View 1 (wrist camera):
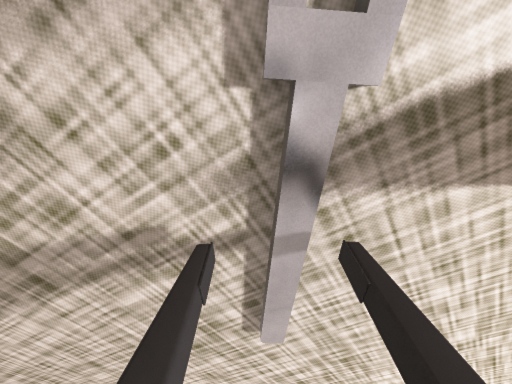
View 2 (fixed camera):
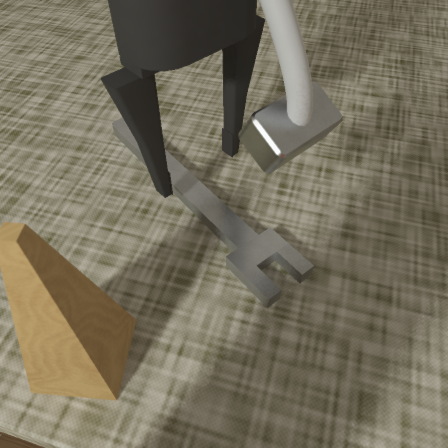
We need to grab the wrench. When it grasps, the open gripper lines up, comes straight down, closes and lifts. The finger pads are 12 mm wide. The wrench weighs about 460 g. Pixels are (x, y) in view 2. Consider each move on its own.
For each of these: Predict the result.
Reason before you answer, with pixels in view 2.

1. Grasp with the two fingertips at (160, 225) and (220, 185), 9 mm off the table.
Way in: clear.
The fingers overlap it by 3 mm from their tips.
Width at the pads: 19 mm
Once gripped, the pads press on it head-on.
Weight: about 460 g
Center of mass: (199, 199), 2 mm horizontally from the middle of where it's gripped
The pads can hold that.
Answer: It's held firmly, and lifts cleanly.

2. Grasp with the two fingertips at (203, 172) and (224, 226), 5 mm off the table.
Way in: a finger hits the wrench at (217, 222).
Answer: A finger hits the wrench on the way in.

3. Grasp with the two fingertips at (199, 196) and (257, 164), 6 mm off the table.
Way in: a finger hits the wrench at (194, 187).
Answer: A finger hits the wrench on the way in.

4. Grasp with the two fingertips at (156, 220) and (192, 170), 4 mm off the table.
Way in: clear.
The fingers overlap it by 8 mm from their tips.
Width at the pads: 25 mm
Once gripped, the pads press on it about 20° from head-on.
Weight: about 460 g
Center of mass: (199, 199), 24 mm horizontally from the middle of where it's gripped
That's more twist than the pads can resist.
Answer: It swings in the fingers, since they grip too far from its center of mass.

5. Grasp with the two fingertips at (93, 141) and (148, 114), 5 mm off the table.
Way in: clear.
The fingers overlap it by 7 mm from their tips.
Width at the pads: 18 mm
Once gripped, the pads press on it head-on.
Weight: about 460 g
Center of mass: (199, 199), 123 mm horizontally from the middle of where it's gripped
That's more twist than the pads can resist.
Answer: It swings in the fingers, since they grip too far from its center of mass.

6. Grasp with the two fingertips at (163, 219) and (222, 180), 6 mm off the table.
Way in: clear.
The fingers overlap it by 5 mm from their tips.
Width at the pads: 20 mm
Once gripped, the pads press on it head-on.
Weight: about 460 g
Center of mass: (199, 199), 2 mm horizontally from the middle of where it's gripped
The pads can hold that.
Answer: It's held firmly, and lifts cleanly.

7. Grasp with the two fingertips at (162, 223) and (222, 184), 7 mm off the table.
Way in: clear.
The fingers overlap it by 5 mm from their tips.
Width at the pads: 20 mm
Once gripped, the pads press on it head-on.
Weight: about 460 g
Center of mass: (199, 199), 1 mm horizontally from the middle of where it's gripped
The pads can hold that.
Answer: It's held firmly, and lifts cleanly.

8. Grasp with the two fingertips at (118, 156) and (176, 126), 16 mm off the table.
Way in: clear.
Between the pads: nothing. They close 5 mm short of it.
Answer: The fingers miss it, and close on air.
